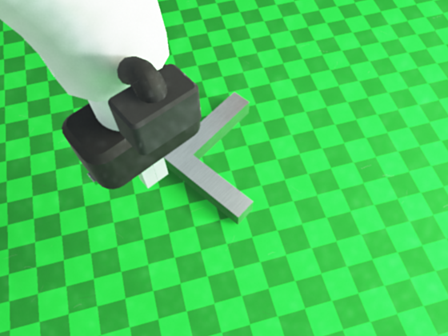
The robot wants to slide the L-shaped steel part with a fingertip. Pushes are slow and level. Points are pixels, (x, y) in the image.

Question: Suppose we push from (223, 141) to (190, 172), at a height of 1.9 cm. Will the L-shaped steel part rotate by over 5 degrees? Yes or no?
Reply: No
